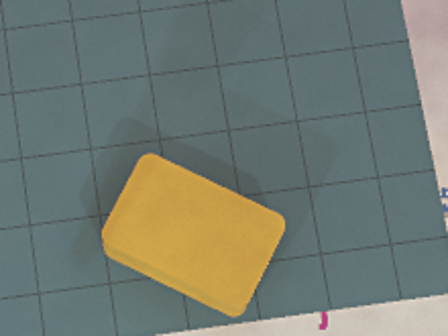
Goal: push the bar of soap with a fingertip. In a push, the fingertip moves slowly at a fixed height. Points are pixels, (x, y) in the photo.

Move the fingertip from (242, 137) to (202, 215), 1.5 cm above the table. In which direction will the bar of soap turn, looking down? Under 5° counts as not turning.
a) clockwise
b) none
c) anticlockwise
b
